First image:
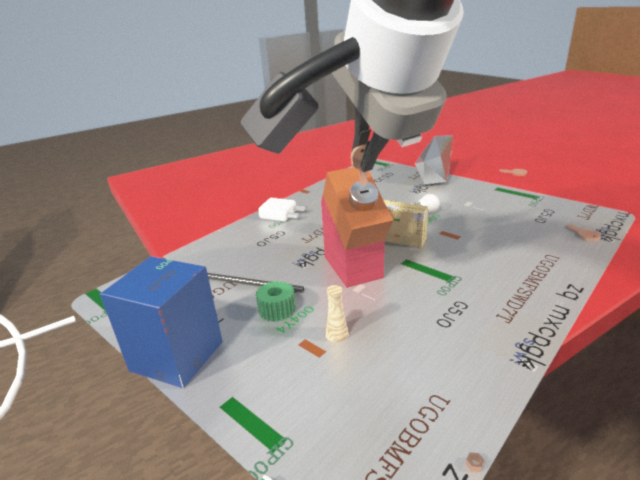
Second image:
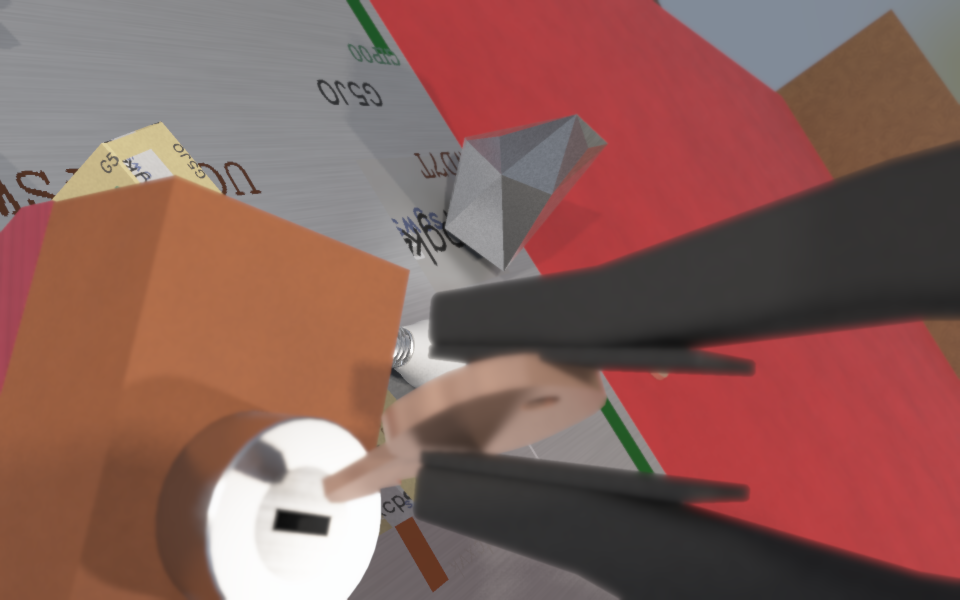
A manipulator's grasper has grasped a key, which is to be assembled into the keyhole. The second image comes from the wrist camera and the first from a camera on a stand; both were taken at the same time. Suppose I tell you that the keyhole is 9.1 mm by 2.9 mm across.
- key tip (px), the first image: [364, 184]
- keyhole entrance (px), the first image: [364, 191]
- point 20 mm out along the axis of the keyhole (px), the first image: [369, 177]
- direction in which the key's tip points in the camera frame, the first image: [0.13, 0.78, 0.61]
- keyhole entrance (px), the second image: [302, 523]
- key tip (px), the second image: [337, 495]
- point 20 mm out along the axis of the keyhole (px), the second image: [412, 549]
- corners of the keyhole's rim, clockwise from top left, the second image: [275, 507], [332, 515], [328, 538], [270, 531]
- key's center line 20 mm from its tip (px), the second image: [440, 439]
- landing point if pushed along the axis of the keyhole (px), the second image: [311, 490]
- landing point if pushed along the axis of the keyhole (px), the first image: [363, 188]
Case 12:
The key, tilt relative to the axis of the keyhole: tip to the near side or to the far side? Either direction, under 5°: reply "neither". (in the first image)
near side
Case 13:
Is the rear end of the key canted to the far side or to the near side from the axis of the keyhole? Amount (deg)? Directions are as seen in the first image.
16° to the far side
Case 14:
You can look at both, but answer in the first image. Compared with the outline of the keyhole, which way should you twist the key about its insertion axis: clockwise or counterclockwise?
Twist it clockwise.
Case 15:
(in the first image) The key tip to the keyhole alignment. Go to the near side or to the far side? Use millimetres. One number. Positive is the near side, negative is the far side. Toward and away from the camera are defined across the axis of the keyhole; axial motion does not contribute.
+3.6
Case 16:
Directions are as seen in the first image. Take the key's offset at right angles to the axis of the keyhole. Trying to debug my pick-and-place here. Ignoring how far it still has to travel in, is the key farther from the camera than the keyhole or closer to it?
Farther
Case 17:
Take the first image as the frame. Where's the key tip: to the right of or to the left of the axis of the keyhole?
left
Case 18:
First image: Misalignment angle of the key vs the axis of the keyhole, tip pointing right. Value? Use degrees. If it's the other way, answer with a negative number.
+19
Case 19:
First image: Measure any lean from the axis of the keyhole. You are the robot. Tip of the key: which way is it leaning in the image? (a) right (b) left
a
